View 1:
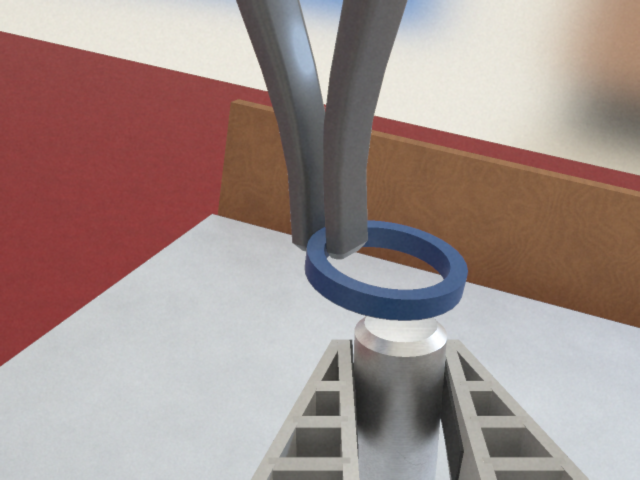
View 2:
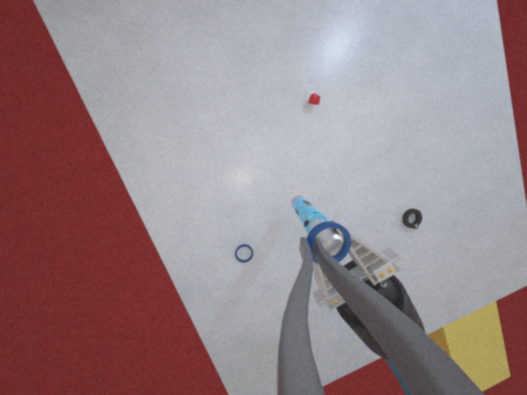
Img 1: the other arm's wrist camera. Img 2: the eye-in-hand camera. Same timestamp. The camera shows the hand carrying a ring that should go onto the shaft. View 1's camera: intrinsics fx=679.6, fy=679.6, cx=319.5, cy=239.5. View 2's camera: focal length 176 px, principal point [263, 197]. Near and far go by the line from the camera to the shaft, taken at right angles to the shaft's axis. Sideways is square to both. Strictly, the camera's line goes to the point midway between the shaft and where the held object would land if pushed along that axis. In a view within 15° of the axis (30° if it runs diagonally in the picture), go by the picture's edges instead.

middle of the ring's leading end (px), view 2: [326, 242]
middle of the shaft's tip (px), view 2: [334, 246]
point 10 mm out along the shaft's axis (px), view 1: [403, 278]
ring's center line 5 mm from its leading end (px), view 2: [329, 245]
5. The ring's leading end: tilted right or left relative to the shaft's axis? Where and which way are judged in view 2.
left
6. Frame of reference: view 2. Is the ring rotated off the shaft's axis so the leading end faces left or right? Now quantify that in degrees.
left, 6°
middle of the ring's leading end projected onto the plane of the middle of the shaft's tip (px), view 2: [324, 239]
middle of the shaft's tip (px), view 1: [400, 323]
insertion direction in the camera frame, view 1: [0.00, 0.92, 0.38]
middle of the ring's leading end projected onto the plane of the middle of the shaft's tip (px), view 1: [382, 299]
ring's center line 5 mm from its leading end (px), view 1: [387, 255]
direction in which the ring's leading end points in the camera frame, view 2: [-0.13, -0.20, 0.97]
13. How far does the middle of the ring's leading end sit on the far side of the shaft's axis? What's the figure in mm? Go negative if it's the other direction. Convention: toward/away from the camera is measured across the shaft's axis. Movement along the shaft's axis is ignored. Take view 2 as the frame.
-10.4
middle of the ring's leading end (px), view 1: [383, 276]
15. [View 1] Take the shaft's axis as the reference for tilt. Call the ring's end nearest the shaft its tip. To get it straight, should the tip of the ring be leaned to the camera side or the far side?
Lean it 4° to the camera side.
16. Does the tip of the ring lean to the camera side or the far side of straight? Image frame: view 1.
It leans to the far side, by 4°.
